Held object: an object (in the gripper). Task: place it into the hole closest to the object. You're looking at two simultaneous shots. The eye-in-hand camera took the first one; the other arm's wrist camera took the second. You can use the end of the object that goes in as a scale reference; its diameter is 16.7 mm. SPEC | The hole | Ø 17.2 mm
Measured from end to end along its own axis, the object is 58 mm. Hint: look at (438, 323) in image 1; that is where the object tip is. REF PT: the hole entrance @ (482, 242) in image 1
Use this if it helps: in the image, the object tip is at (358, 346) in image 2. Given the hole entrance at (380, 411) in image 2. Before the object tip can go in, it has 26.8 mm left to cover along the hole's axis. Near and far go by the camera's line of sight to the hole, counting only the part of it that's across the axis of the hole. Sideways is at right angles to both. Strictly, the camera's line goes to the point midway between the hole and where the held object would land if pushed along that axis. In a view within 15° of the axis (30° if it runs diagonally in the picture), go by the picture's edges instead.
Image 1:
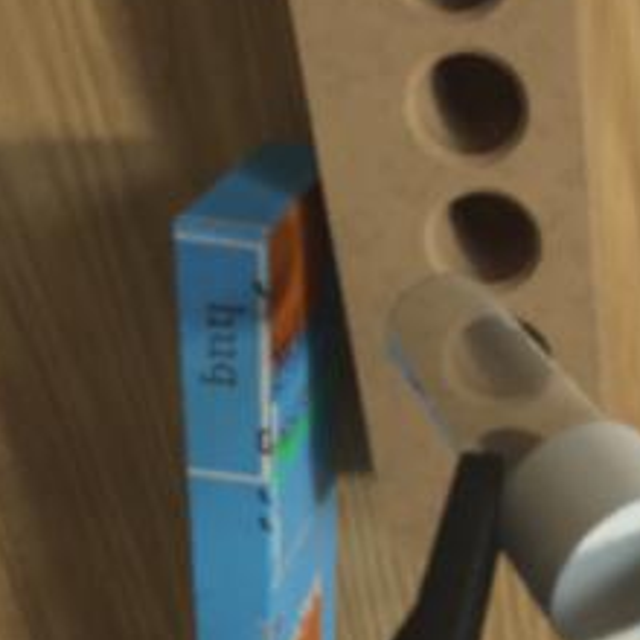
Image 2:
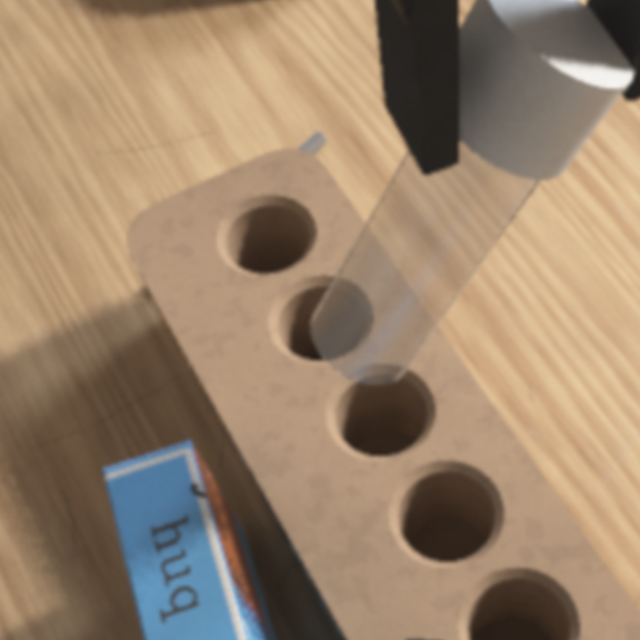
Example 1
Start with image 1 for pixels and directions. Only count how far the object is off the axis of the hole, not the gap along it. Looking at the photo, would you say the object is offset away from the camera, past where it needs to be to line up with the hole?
Yes

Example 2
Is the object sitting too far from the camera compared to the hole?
Yes
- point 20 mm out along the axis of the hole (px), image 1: (462, 294)
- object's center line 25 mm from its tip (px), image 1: (507, 410)
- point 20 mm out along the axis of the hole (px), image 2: (371, 355)
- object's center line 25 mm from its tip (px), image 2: (430, 233)
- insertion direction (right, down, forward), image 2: [0.00, 0.42, 0.91]
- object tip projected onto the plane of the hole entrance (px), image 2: (372, 422)
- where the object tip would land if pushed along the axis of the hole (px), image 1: (469, 249)
